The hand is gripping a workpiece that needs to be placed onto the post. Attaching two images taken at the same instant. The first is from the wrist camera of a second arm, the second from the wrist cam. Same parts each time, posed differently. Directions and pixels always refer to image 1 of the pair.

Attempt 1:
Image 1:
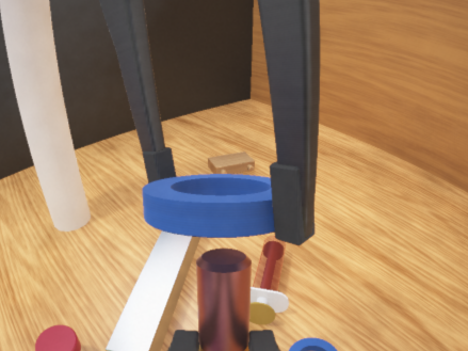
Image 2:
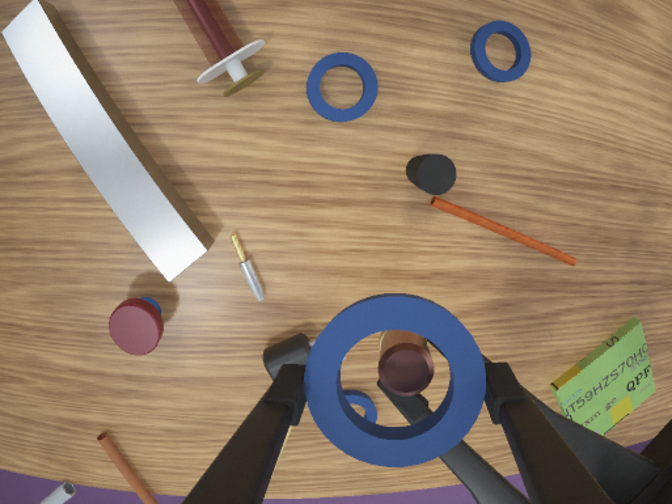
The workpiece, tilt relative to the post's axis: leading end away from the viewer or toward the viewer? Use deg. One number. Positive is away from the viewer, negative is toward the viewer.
0
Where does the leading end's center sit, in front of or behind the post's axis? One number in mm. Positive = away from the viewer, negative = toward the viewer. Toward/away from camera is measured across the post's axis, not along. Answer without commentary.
+3.5
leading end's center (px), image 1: [220, 213]

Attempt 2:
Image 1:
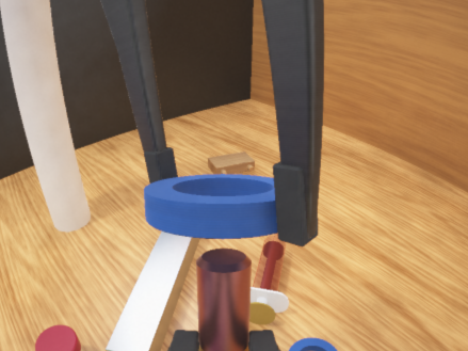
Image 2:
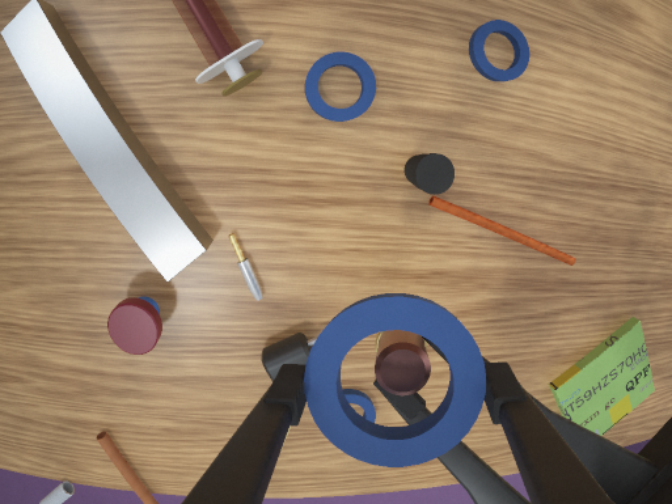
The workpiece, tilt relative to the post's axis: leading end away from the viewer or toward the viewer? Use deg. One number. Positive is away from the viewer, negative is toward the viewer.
0
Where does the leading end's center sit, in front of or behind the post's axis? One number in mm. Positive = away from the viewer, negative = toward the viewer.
+2.7
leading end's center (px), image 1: [222, 214]

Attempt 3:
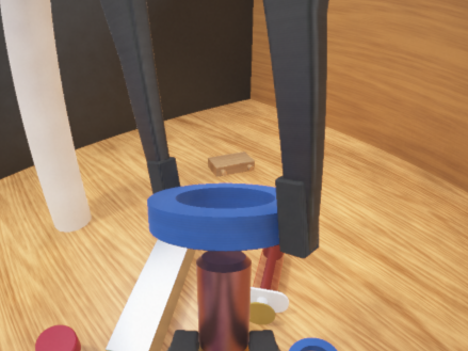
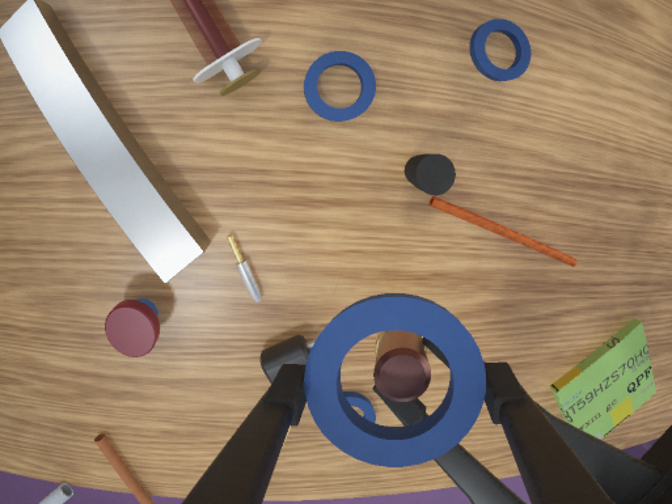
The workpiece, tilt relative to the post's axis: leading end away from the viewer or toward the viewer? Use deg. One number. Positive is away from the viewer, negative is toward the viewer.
0
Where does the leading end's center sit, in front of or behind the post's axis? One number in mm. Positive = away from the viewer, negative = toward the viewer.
+3.2
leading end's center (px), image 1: [225, 224]
